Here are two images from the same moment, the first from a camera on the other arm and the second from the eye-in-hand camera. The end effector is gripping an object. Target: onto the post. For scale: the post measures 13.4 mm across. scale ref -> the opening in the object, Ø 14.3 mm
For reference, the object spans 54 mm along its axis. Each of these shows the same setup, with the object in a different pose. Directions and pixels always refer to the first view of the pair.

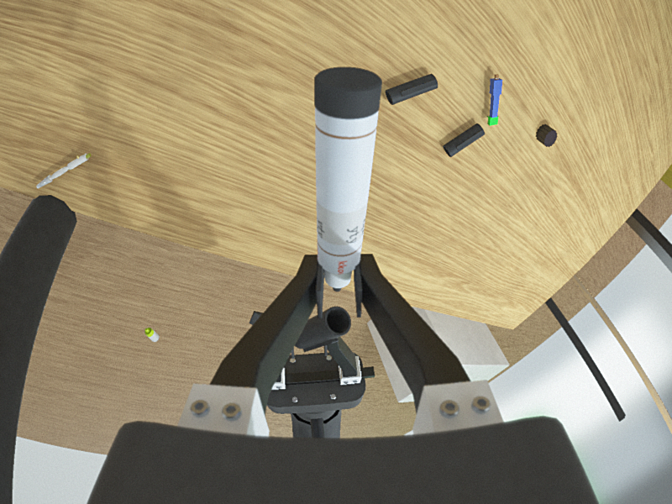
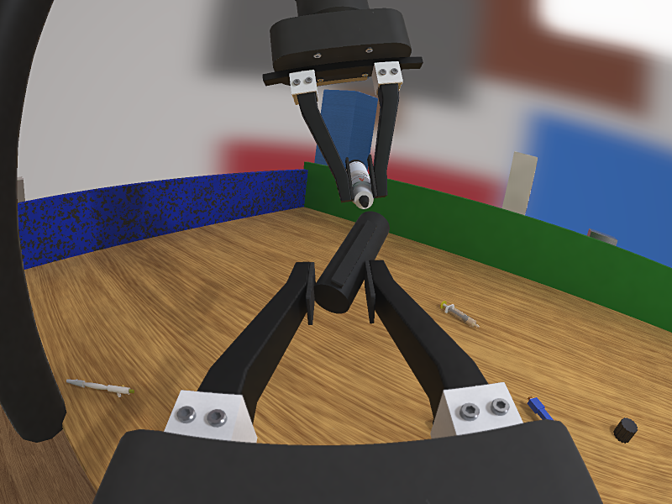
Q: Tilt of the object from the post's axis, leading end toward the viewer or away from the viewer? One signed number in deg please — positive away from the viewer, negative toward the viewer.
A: -12

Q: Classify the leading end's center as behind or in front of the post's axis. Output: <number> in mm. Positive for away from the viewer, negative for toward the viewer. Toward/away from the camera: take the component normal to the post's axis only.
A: 0.2
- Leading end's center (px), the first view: (338, 320)
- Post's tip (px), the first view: (337, 288)
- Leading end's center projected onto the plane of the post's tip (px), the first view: (340, 288)

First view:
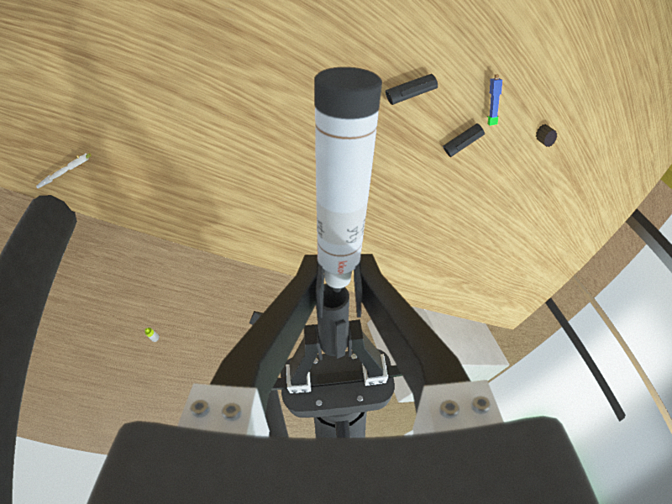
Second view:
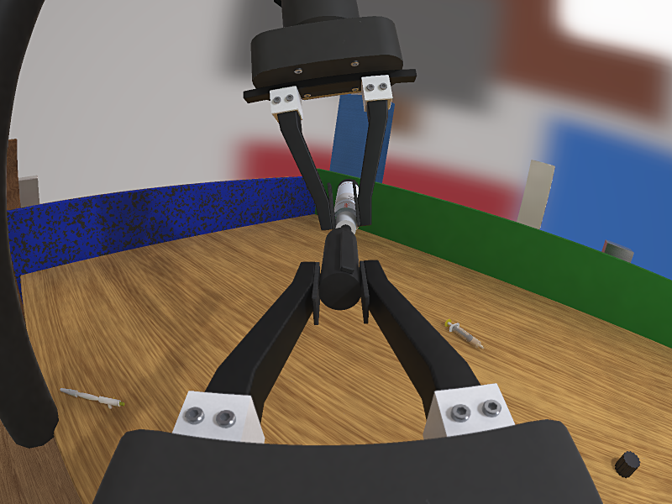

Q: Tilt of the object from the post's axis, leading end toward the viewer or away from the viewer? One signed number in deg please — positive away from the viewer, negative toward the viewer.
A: 2

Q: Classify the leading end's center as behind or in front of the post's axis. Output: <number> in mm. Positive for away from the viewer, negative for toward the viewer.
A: 0.3
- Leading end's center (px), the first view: (332, 295)
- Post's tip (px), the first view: (337, 288)
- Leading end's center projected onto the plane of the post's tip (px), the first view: (332, 287)
